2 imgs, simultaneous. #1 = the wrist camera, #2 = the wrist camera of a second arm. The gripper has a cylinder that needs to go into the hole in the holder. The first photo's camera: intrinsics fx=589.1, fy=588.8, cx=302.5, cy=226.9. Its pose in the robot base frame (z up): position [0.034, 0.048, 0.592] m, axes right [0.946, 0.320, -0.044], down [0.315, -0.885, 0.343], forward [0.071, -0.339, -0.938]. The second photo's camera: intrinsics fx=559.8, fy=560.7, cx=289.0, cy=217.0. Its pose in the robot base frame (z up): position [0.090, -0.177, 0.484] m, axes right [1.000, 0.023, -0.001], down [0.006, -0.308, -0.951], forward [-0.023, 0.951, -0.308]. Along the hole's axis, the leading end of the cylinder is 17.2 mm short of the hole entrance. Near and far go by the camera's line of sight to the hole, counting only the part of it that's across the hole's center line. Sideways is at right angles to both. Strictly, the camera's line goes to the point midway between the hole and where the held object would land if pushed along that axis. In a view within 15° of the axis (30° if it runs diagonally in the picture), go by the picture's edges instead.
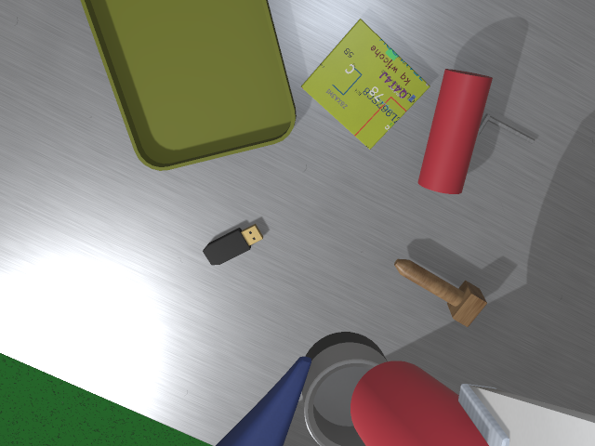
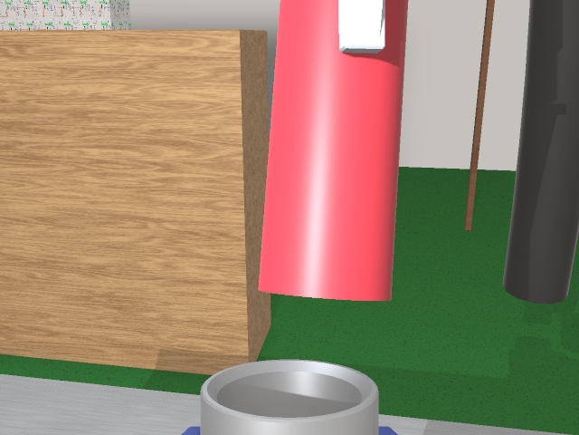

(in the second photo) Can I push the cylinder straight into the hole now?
No. Tilt the cylinder's back end 4° left and 7° towards the camera, pivoting on its leading end. Move the cylinder 7.6 mm left and 11.2 mm towards the camera. Then guide it straight in.
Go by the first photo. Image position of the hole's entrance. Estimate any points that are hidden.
[355, 409]
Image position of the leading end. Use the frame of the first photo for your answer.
[395, 406]
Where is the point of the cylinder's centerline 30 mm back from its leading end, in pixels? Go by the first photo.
[426, 438]
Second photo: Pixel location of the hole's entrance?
[289, 384]
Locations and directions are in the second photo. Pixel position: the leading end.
[324, 294]
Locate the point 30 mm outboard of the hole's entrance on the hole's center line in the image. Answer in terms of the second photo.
[289, 242]
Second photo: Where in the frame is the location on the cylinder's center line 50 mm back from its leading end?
[338, 80]
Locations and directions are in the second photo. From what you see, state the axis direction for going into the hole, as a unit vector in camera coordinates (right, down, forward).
[0.00, 1.00, 0.04]
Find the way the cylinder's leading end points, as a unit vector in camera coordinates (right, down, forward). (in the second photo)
[-0.07, 0.99, -0.07]
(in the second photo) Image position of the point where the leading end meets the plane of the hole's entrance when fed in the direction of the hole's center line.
[324, 368]
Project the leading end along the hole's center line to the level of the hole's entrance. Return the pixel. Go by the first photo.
[385, 387]
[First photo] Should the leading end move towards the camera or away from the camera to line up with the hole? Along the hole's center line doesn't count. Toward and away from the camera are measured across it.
away
